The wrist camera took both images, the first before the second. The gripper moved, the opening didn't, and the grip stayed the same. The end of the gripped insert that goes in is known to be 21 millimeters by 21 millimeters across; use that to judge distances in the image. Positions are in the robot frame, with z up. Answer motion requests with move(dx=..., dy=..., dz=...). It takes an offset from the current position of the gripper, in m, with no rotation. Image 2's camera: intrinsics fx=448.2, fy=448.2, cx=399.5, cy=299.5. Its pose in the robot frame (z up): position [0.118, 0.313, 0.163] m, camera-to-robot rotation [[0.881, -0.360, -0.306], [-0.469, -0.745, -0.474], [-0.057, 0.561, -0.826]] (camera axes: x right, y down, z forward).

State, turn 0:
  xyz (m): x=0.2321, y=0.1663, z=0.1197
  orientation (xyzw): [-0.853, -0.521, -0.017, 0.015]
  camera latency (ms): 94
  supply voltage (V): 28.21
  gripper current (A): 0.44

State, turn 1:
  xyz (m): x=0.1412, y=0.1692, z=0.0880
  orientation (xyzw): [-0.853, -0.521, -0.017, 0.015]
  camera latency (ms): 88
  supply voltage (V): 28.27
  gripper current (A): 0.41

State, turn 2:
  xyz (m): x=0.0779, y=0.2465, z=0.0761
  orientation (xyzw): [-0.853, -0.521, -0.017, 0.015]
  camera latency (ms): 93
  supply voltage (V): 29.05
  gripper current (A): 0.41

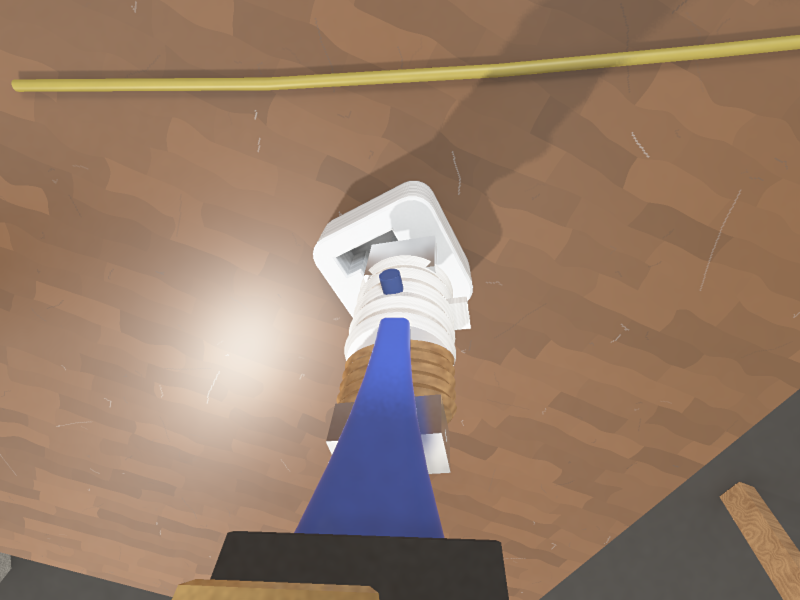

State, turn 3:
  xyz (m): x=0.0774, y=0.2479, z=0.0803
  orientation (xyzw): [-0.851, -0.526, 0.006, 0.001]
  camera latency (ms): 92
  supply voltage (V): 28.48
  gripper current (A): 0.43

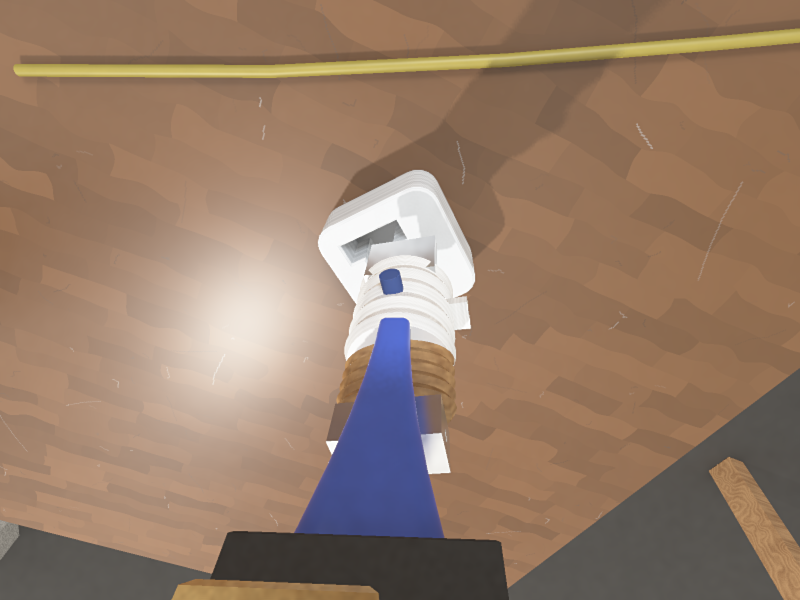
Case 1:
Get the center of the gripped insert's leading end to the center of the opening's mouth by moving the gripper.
move(dx=-0.0108, dy=0.0008, dz=-0.0116)

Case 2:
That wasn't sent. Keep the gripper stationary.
move(dx=0.0000, dy=0.0000, dz=0.0000)
